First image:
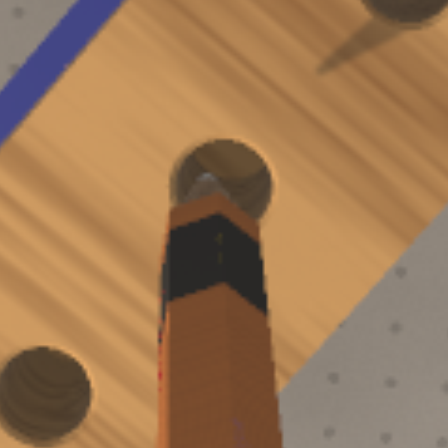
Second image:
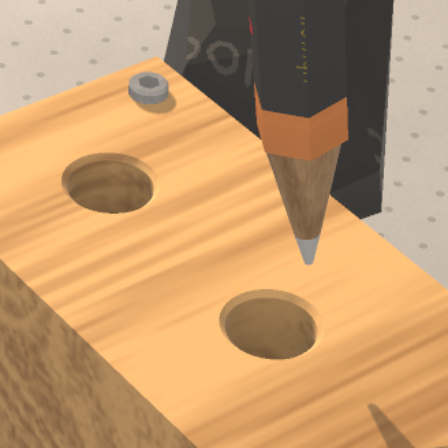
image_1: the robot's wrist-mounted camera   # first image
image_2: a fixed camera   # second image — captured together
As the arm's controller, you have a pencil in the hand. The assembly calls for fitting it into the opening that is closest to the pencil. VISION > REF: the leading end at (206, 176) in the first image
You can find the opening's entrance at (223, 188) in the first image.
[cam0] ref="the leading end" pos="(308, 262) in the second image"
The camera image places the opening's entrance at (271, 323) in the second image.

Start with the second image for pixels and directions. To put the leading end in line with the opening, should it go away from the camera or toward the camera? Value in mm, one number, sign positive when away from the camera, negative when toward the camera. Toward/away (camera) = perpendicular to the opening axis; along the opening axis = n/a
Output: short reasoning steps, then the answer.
Leading end at (308, 262), opening at (271, 323)
Gap along the axis ≈ 7.9 mm
Pushed straight in, it lands at (299, 320)
Its miss has a component of 7.2 px away from the camera
Scale that way ≈ 6.23 px/mm
Offset = 7.2 / 6.23 = 1.2 mm
Answer: -1.2
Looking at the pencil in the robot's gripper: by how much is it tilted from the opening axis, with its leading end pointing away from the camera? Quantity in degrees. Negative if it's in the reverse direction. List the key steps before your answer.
If it were straight, the pencil would be seen about 51° from end-on
It's seen about 49° from end-on
Its rear end leans 51 - 49 = 2° toward the camera, so its leading end points away from the camera
Answer: 2
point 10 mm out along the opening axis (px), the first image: (220, 209)
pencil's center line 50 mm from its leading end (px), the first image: (216, 409)
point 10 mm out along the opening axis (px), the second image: (282, 249)
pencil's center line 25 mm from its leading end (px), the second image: (298, 58)
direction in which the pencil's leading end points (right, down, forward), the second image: [0.08, 0.67, 0.74]
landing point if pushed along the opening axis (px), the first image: (210, 161)
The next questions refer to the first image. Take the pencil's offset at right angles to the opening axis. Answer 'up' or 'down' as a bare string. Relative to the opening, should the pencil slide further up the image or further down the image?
down
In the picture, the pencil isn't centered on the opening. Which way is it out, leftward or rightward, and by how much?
Leftward, 1.4 mm
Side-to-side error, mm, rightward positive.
-1.4 mm
